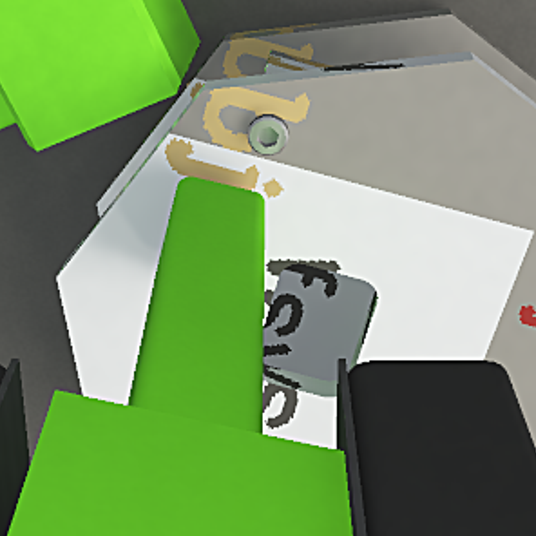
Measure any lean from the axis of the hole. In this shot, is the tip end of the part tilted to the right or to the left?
It's tilted to the left.
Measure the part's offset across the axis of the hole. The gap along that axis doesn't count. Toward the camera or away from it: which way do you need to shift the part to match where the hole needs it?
Away
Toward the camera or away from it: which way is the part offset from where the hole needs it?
Toward
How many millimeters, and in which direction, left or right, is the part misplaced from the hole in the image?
13.8 mm, left
